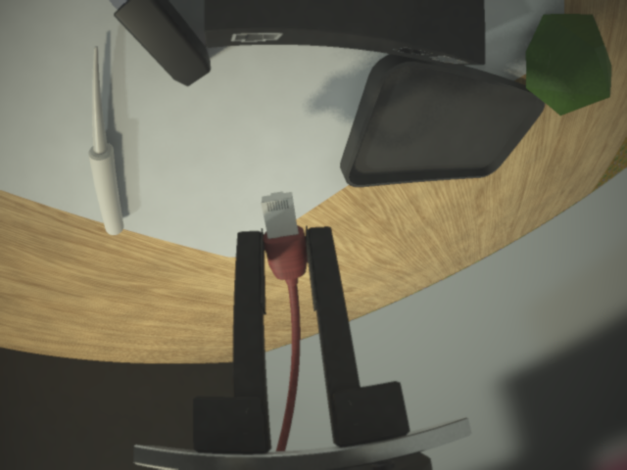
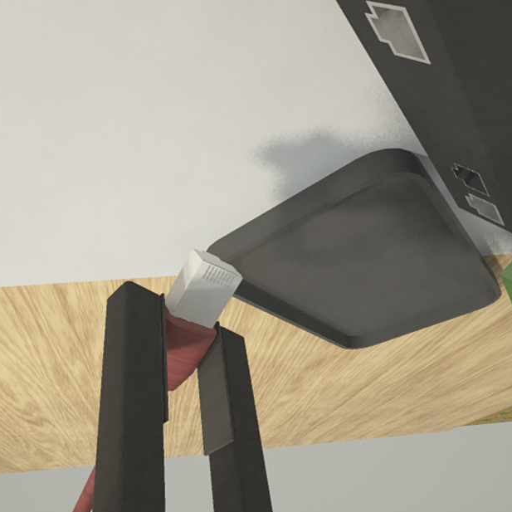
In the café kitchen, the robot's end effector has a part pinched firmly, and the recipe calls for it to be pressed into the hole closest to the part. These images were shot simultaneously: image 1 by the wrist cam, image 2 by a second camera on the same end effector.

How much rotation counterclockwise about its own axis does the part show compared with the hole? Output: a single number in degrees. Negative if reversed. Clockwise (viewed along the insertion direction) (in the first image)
12
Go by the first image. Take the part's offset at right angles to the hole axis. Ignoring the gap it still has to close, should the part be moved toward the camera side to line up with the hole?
Yes
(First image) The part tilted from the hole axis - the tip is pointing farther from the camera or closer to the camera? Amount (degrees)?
0 degrees
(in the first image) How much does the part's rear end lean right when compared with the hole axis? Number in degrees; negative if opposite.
6
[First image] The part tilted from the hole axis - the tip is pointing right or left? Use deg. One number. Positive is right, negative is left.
-6
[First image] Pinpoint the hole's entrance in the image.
(256, 36)
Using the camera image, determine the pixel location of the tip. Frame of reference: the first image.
(276, 196)
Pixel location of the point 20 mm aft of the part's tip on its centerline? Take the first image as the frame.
(285, 244)
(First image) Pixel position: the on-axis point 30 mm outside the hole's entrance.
(259, 133)
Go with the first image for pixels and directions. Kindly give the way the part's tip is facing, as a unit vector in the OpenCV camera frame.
[-0.11, -0.88, -0.46]
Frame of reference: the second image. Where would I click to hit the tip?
(218, 262)
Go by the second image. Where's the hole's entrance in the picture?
(399, 33)
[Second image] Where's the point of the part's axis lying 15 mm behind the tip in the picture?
(187, 315)
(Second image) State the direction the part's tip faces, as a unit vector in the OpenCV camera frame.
[0.50, -0.82, -0.28]
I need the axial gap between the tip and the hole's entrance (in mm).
54.8
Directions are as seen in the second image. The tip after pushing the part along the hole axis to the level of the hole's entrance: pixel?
(372, 47)
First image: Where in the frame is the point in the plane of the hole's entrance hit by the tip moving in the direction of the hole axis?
(271, 43)
